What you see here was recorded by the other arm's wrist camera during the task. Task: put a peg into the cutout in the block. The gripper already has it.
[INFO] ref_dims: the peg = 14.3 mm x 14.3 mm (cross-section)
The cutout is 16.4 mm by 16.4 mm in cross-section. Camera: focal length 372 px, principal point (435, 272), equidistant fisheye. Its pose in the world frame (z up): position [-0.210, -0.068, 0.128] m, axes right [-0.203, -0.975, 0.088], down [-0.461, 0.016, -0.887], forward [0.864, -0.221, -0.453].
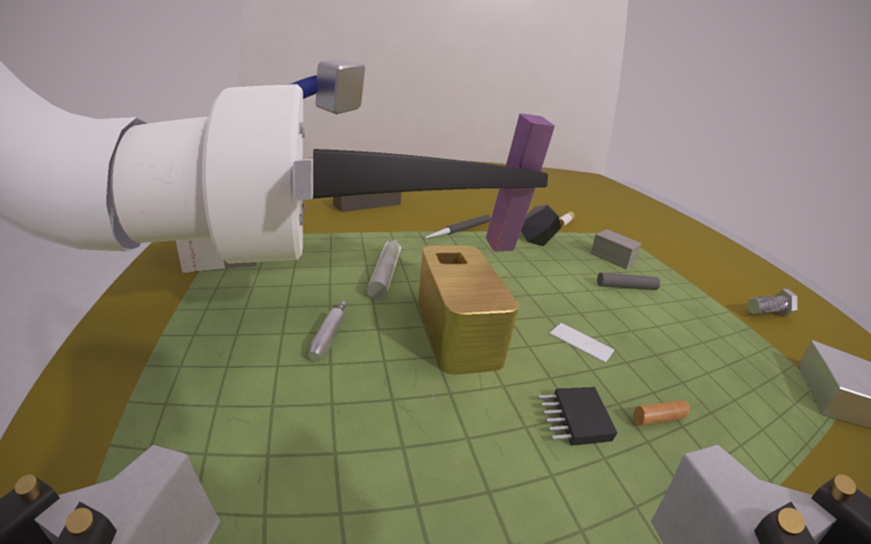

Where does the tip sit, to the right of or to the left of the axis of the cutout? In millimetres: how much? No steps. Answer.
Right, 27 mm
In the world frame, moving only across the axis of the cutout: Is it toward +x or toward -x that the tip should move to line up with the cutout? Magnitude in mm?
-x, 1 mm
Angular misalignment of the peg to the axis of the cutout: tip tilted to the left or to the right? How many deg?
Left, 6°
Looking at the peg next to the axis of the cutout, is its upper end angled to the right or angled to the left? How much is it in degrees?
Right, 6°
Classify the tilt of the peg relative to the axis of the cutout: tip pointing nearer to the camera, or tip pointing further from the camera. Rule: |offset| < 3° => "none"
Further
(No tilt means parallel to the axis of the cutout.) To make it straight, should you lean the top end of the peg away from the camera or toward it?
away
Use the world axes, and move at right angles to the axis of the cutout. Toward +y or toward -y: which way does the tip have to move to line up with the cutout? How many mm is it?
+y, 30 mm
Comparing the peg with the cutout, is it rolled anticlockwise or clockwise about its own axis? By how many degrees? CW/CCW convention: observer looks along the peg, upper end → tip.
Anticlockwise, 6°
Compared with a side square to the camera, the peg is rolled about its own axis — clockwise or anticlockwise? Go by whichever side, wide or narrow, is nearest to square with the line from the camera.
Anticlockwise
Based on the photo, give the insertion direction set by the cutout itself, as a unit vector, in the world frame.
[0.00, 0.00, -1.00]
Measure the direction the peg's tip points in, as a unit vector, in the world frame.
[0.26, 0.01, -0.97]
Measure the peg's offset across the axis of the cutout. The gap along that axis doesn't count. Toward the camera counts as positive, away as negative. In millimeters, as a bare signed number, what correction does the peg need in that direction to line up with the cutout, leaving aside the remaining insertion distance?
11
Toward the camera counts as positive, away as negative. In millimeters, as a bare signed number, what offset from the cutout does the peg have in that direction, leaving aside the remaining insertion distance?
-11
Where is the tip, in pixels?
(499, 243)
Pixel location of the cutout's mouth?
(451, 257)
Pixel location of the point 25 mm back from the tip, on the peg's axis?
(510, 209)
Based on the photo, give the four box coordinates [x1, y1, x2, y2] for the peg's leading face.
[484, 236, 515, 252]
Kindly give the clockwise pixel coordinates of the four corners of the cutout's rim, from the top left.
(434, 252), (460, 251), (468, 263), (440, 264)
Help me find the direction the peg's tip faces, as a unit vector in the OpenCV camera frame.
[-0.15, 0.74, 0.66]
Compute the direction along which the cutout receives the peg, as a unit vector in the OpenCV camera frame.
[-0.09, 0.89, 0.45]
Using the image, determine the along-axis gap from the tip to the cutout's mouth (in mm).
9 mm
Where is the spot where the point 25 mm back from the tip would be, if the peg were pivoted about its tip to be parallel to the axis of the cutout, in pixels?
(506, 204)
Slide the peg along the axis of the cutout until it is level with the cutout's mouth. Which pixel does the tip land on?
(497, 256)
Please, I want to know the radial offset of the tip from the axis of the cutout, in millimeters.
30 mm
